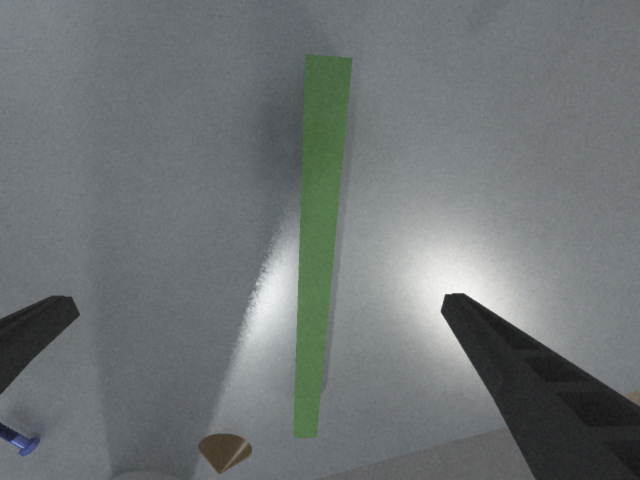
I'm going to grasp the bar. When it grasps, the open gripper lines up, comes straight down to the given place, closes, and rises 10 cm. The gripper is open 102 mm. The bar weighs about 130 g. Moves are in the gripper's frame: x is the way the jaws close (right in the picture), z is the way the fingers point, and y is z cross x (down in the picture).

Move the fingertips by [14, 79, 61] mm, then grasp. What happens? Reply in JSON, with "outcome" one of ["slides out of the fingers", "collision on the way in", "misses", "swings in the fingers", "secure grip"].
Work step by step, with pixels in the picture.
Open fingertips: [227, 343] and [397, 341]
Their height above the table: 36 mm
Way in: clear.
Between the pads: nothing. They close 5 mm short of it.
Answer: {"outcome": "misses"}

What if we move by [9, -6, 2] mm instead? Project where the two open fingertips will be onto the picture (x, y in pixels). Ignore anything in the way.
[109, 284] and [475, 282]

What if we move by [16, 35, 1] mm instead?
[164, 386] and [465, 381]
